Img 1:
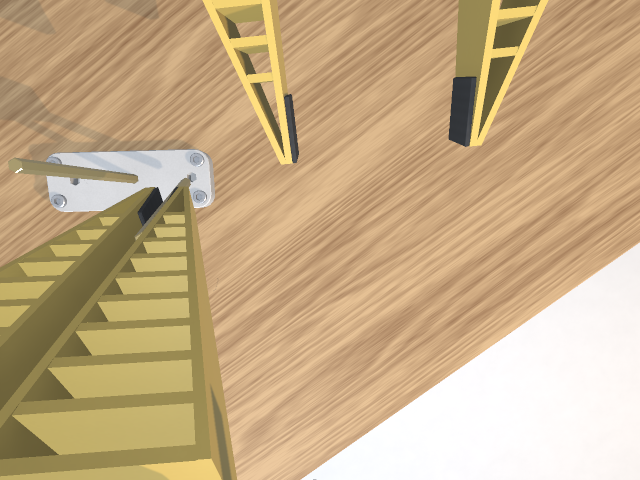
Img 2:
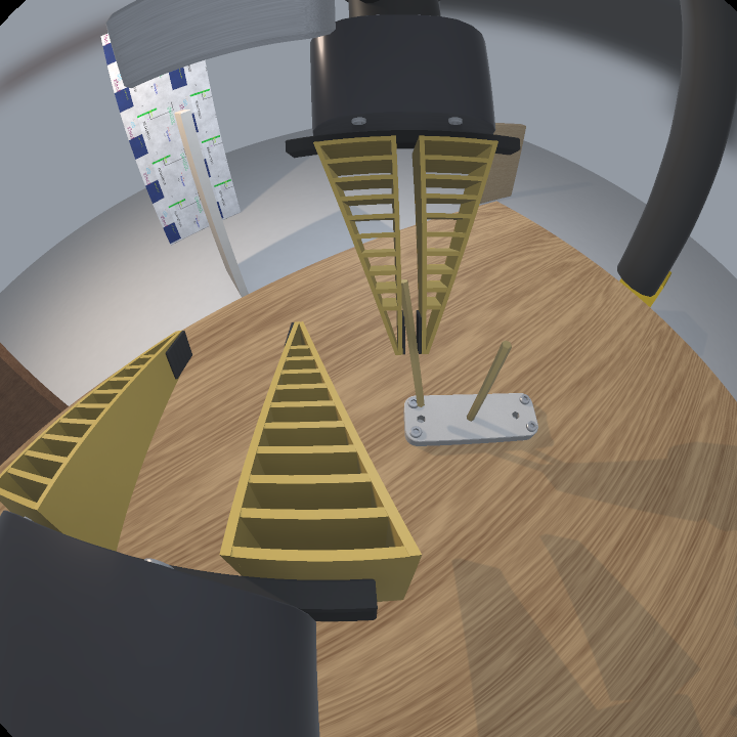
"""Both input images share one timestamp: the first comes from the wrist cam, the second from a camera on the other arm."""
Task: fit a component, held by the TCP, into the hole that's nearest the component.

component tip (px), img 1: (186, 182)
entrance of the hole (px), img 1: (191, 177)
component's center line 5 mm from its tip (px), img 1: (184, 184)
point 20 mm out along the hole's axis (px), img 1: (175, 174)
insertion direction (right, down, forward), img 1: [-0.03, -0.13, 0.99]
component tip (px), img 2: (420, 404)
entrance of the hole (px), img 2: (421, 419)
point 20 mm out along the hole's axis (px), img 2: (425, 401)
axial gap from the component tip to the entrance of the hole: 11 mm
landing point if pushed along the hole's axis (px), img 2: (418, 414)
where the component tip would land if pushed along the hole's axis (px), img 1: (194, 183)
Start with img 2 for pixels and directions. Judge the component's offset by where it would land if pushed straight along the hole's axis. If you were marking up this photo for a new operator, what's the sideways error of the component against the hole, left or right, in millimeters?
Left, 2 mm
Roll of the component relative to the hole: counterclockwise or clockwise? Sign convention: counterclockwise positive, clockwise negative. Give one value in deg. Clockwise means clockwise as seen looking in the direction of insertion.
0
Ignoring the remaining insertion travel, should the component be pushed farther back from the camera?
No.
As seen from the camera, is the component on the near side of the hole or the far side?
far
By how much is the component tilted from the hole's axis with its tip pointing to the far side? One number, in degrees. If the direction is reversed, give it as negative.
-13
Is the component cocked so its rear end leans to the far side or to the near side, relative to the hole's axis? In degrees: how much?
13° to the far side
